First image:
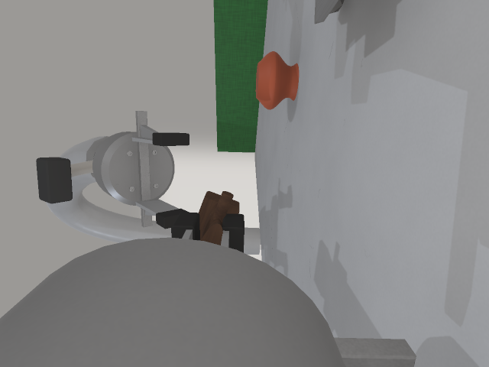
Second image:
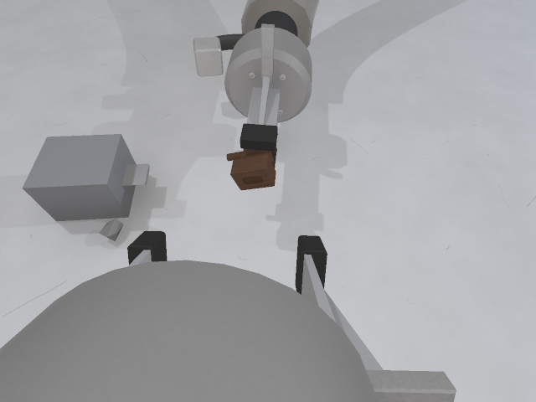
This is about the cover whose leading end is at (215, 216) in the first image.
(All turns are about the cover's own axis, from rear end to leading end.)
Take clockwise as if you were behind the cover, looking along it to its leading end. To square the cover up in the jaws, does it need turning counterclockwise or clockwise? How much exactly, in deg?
counterclockwise, 19 degrees
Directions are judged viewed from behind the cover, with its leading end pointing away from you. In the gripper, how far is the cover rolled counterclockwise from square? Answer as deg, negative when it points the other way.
-19
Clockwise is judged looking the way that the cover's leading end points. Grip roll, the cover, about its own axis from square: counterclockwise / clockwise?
clockwise
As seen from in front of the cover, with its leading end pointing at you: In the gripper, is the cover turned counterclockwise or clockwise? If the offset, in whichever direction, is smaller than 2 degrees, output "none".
counterclockwise
